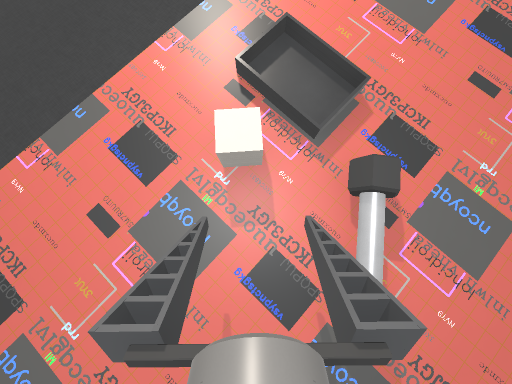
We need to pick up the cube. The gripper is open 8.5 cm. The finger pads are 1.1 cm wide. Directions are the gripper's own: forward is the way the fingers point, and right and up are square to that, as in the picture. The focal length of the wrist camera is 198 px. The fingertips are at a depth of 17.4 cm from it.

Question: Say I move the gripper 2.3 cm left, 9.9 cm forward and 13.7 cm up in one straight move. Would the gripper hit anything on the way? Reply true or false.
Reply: false

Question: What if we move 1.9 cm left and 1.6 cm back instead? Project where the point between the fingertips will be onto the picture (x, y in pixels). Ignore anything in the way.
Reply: (232, 233)

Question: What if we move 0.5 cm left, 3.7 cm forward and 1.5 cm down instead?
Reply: (252, 210)
